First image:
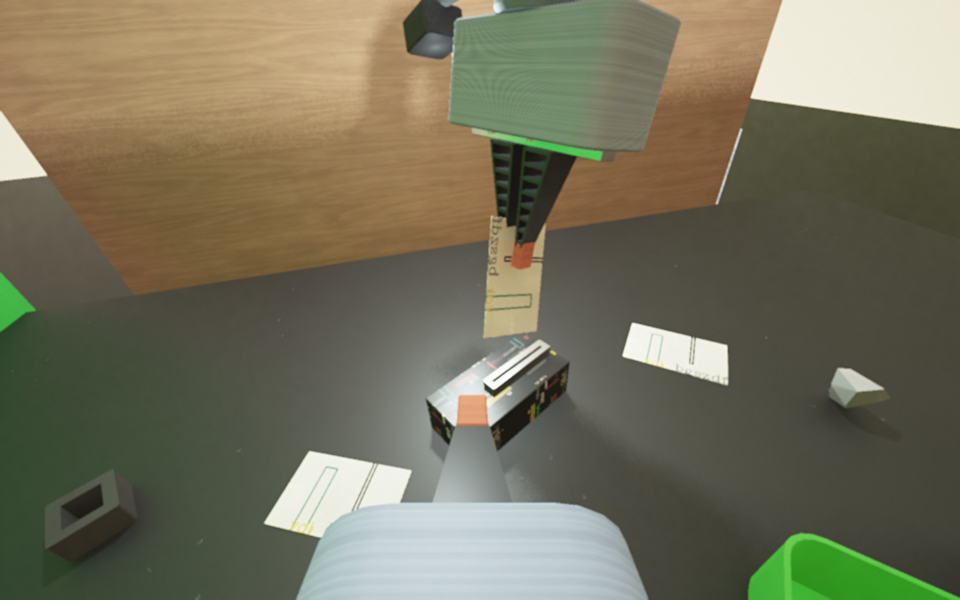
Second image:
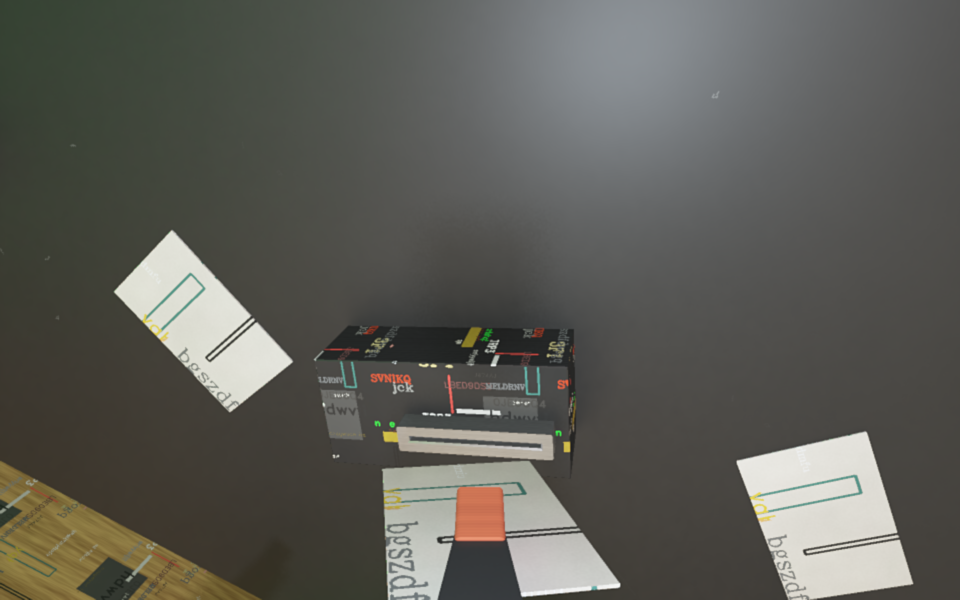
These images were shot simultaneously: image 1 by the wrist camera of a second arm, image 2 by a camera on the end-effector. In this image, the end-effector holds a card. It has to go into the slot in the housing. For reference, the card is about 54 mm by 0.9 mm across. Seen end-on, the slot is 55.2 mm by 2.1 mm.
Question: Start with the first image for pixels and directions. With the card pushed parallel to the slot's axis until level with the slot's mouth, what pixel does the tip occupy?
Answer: [511, 357]
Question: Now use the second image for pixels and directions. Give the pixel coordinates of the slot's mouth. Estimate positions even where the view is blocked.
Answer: [473, 443]
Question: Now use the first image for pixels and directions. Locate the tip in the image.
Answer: [511, 334]
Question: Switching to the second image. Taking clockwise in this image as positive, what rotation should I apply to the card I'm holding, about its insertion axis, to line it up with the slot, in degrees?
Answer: -4°
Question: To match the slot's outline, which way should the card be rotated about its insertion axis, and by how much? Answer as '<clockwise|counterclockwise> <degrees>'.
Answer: counterclockwise 4
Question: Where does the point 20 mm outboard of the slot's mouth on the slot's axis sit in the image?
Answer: [461, 473]
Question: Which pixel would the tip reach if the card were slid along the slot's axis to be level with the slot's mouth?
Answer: [472, 427]
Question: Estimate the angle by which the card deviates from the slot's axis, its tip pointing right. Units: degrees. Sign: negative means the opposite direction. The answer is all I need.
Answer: -15
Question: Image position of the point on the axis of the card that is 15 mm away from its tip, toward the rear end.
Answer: [463, 480]
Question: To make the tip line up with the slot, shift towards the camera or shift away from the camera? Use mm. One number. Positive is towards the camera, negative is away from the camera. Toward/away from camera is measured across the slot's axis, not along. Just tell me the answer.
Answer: -6.8
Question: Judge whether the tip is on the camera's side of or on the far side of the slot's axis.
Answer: Camera's side
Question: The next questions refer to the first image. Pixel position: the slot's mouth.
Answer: [518, 362]
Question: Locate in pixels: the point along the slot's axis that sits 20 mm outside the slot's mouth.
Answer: [518, 343]
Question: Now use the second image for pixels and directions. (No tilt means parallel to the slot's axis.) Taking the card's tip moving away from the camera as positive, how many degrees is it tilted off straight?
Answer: 24°
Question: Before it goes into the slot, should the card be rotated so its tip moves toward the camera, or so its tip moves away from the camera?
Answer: It should be rotated so its tip moves toward the camera.
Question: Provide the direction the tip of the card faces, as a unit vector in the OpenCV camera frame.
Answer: [-0.17, -0.08, 0.98]
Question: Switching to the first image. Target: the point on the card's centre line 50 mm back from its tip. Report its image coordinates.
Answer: [516, 269]
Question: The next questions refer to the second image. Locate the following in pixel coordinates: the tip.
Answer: [457, 465]
